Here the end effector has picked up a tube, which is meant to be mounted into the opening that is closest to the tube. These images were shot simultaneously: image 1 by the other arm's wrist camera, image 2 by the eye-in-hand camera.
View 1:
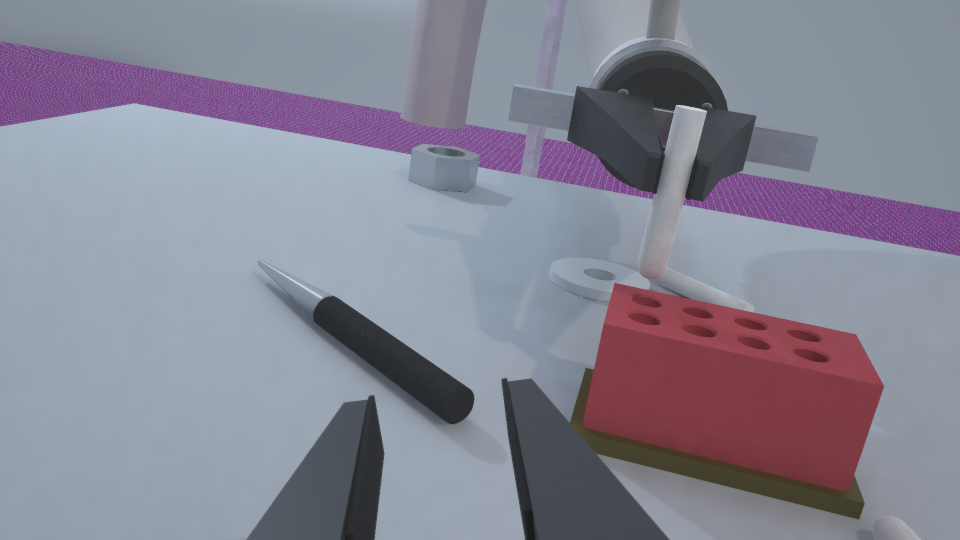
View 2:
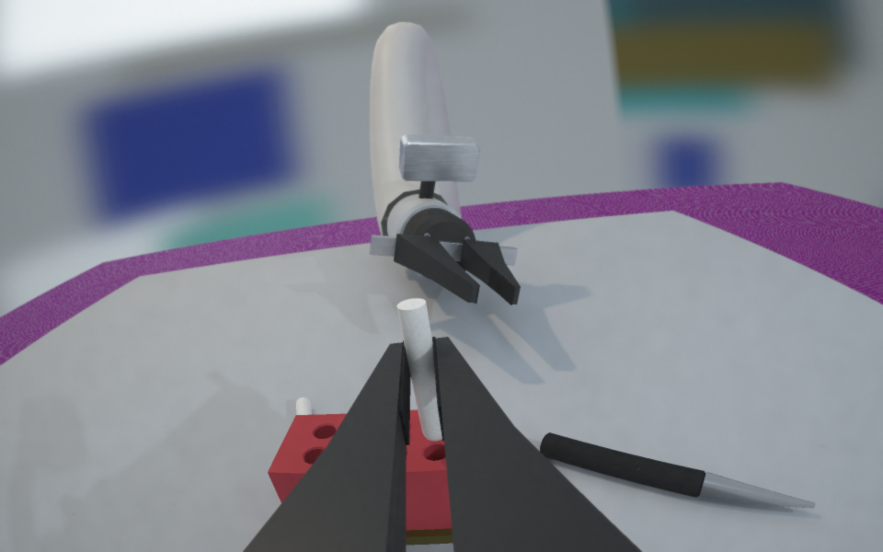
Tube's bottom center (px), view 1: (648, 278)
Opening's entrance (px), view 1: (647, 300)
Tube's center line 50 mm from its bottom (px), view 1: (689, 114)
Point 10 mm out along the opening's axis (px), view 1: (654, 269)
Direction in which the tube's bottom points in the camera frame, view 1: [-0.17, 0.93, 0.32]
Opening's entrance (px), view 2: (436, 451)
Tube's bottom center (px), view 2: (436, 438)
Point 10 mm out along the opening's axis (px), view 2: (432, 429)
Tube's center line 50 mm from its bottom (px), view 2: (412, 309)
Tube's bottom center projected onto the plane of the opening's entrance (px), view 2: (438, 452)
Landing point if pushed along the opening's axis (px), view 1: (644, 299)
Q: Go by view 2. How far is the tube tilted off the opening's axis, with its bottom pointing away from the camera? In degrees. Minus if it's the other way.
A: 0
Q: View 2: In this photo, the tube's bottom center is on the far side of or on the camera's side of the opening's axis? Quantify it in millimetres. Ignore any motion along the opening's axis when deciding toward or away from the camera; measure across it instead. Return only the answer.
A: Camera's side, 0.9 mm
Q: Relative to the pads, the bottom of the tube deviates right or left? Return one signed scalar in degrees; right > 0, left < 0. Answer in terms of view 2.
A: 1
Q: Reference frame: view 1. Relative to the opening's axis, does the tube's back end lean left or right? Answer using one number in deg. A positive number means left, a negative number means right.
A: -1
